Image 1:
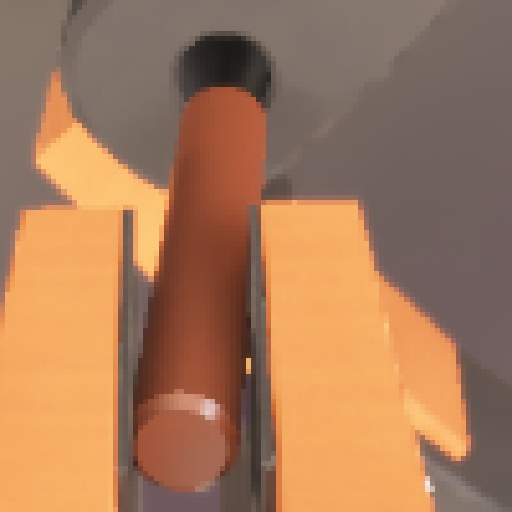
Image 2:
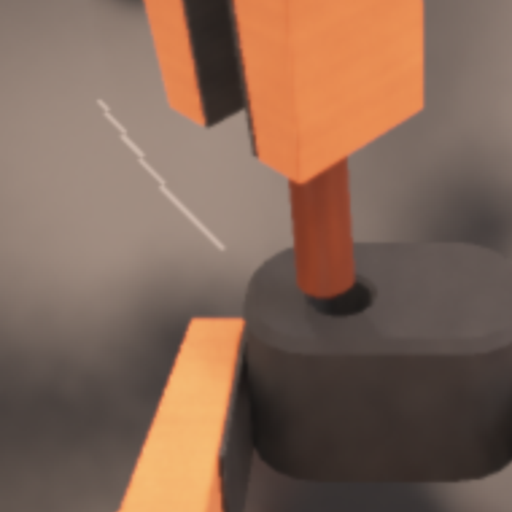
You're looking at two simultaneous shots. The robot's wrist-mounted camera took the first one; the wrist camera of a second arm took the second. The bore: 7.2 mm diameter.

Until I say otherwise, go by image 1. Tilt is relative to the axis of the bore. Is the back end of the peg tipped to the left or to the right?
left

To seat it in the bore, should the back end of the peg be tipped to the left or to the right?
right

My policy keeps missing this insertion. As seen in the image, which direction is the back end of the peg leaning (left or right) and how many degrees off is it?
Left, 3 degrees

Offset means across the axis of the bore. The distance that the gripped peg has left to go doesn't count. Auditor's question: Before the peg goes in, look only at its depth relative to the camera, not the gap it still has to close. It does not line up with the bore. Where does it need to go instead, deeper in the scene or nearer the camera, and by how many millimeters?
Nearer the camera, 2 mm
